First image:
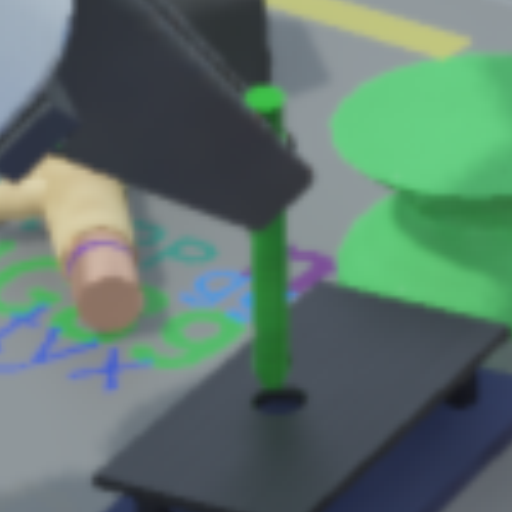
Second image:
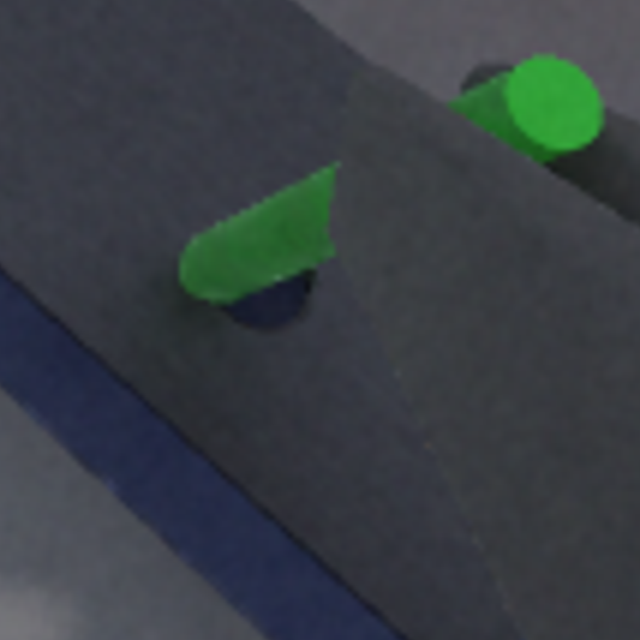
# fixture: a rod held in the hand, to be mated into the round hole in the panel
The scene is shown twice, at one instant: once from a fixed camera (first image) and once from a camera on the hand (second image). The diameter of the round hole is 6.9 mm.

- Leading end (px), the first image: (272, 382)
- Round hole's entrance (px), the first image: (279, 400)
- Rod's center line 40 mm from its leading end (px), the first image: (266, 153)
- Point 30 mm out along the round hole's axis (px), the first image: (265, 210)
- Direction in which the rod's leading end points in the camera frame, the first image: [-0.11, 0.77, 0.63]
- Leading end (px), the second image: (200, 275)
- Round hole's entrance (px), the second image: (262, 278)
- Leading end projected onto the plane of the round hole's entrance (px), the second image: (199, 276)
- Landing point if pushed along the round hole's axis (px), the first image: (272, 385)
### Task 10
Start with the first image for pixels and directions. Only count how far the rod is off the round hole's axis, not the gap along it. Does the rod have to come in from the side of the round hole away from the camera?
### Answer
Yes
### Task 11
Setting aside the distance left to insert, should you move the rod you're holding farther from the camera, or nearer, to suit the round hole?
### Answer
Nearer
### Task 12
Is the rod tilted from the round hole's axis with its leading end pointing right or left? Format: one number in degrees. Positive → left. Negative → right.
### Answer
2
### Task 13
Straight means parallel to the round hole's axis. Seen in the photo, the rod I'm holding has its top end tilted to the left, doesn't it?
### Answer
No
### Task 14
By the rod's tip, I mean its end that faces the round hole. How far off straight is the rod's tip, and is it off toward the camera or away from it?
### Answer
9°, away from the camera
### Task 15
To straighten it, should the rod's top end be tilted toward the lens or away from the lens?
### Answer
Away from the lens, 9 degrees.
